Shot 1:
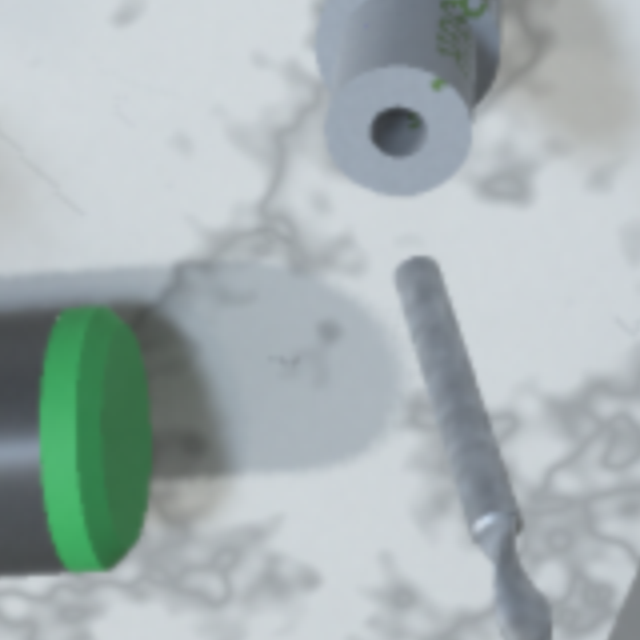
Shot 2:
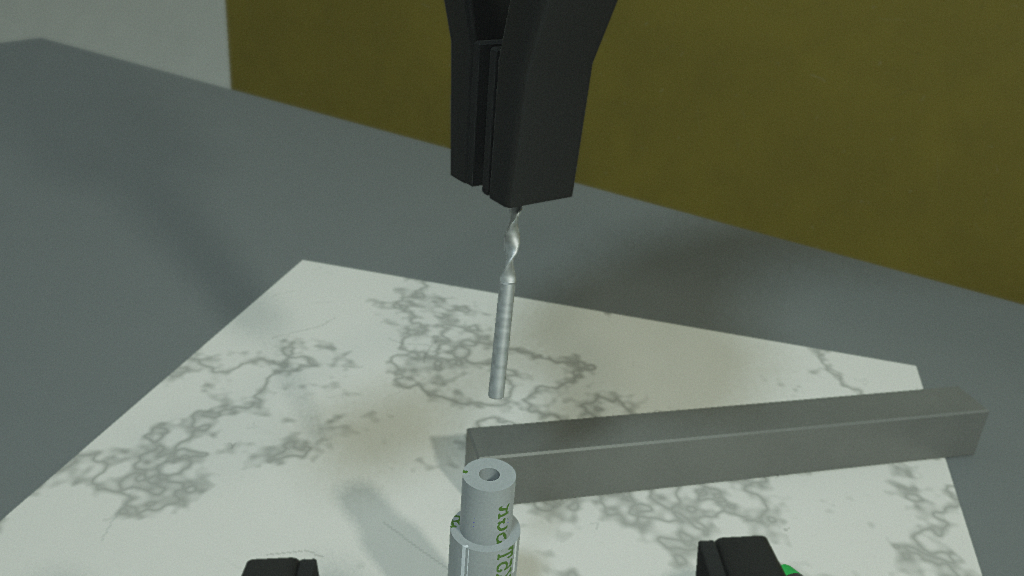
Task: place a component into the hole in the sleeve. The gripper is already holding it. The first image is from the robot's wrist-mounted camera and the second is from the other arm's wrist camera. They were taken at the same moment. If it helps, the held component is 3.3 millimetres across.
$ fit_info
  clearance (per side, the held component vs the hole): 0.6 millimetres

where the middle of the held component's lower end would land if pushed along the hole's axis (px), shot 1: (425,150)
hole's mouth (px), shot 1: (398,132)
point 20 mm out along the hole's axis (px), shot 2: (495,393)
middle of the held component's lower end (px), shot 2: (495,397)
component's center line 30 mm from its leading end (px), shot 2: (510,252)
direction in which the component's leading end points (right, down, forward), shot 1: [-0.28, -0.60, 0.75]
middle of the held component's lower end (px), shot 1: (415,270)

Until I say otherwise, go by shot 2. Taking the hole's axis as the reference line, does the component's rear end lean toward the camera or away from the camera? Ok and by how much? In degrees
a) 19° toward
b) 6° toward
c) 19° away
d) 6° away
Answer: c

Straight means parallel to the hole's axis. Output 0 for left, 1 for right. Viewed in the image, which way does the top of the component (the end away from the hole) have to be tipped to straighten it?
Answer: 0

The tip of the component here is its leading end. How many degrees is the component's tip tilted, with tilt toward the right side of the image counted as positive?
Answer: -2°
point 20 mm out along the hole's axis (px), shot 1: (383,271)

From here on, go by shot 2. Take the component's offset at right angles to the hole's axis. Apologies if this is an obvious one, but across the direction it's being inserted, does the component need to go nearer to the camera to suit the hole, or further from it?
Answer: nearer

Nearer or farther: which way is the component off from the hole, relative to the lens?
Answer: Farther
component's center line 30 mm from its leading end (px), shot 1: (523,612)
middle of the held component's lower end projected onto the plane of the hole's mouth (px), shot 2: (490,466)
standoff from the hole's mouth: 17 mm
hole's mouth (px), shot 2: (489,474)
